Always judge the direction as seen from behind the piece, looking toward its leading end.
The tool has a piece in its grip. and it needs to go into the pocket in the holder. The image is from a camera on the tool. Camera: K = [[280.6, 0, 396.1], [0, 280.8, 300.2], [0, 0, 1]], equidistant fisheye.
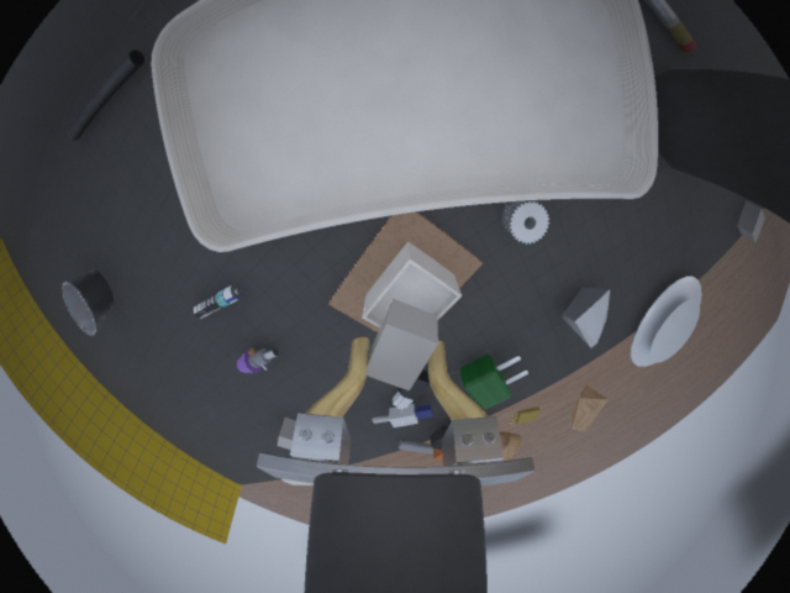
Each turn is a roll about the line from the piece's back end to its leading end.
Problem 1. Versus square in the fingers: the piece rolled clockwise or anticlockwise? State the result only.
clockwise
